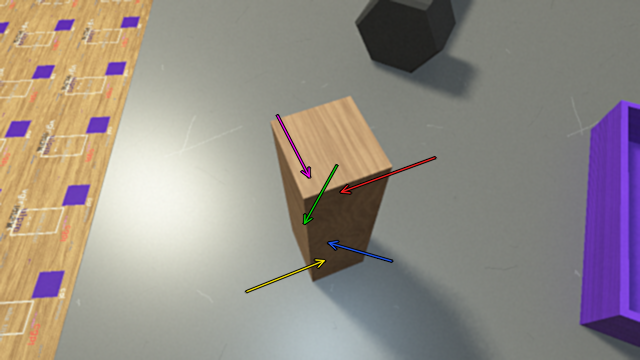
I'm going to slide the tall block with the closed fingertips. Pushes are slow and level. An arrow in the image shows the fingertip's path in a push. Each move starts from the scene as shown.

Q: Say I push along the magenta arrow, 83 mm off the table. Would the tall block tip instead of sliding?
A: Yes.

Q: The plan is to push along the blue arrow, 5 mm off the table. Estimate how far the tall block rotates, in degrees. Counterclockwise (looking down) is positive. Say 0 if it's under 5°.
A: -20

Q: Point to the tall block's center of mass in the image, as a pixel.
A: (327, 207)
